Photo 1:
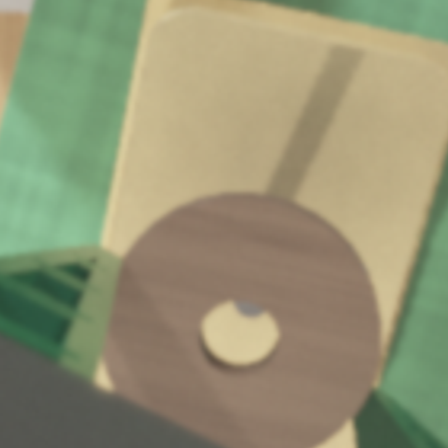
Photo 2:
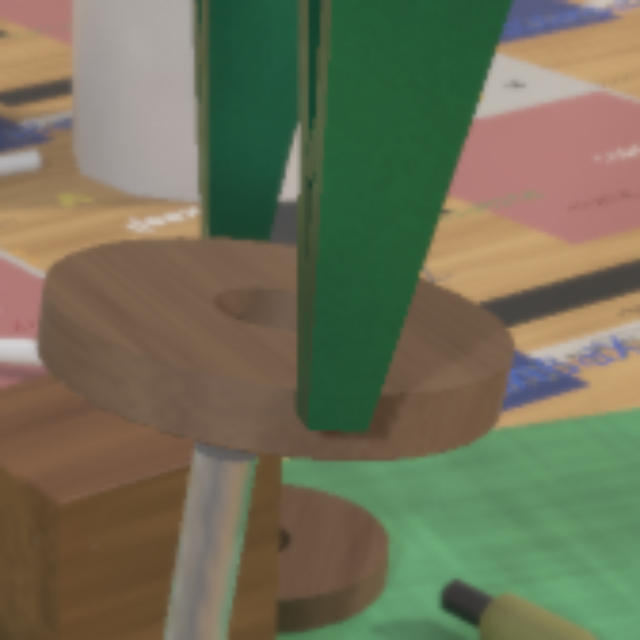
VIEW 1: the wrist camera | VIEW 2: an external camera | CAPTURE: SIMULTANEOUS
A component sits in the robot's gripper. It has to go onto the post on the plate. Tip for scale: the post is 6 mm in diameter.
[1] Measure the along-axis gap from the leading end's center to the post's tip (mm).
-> 7.8 mm
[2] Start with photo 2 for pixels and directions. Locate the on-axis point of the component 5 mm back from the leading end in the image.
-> x=275, y=322
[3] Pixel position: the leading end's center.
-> x=266, y=373
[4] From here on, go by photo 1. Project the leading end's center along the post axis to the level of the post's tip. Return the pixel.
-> x=243, y=313
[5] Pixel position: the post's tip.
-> x=251, y=300
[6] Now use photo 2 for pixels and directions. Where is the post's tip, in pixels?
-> x=226, y=449
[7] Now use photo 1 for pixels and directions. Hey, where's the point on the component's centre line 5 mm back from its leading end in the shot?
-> x=239, y=337
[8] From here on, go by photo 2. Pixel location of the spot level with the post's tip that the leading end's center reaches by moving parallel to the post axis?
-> x=253, y=452
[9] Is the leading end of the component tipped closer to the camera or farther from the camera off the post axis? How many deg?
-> 0 degrees
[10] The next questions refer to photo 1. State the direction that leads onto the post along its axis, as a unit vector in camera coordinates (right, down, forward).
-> [0.11, -0.34, 0.93]
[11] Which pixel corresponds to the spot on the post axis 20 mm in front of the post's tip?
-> x=245, y=337
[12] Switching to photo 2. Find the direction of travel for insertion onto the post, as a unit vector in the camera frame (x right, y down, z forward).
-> [-0.10, 0.88, 0.47]
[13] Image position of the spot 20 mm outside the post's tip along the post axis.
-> x=260, y=242
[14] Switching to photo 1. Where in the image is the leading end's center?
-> x=240, y=327
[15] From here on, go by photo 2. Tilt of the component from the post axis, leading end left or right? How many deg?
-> 0 degrees
